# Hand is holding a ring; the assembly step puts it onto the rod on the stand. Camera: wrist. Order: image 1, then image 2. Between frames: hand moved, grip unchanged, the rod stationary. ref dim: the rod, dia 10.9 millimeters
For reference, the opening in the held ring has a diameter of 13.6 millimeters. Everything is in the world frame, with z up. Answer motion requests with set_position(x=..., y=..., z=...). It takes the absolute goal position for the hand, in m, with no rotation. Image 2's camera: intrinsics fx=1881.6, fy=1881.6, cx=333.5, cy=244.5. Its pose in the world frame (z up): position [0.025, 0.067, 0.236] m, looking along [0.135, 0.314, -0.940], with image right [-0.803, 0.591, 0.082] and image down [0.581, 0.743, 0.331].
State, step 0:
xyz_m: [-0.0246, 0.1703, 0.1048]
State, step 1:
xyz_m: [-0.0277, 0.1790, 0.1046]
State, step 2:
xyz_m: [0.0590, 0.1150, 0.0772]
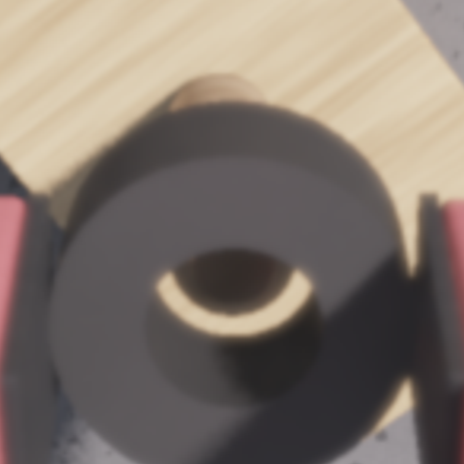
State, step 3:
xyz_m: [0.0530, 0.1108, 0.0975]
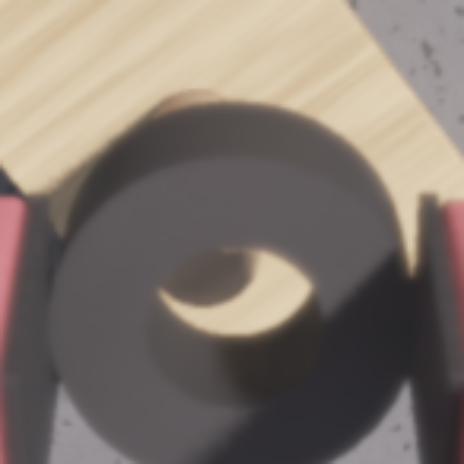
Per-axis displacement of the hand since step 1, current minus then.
[0.0807, -0.0682, -0.0071]
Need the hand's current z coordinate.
0.0975
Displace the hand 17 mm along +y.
set_position(x=0.0530, y=0.1278, z=0.0975)
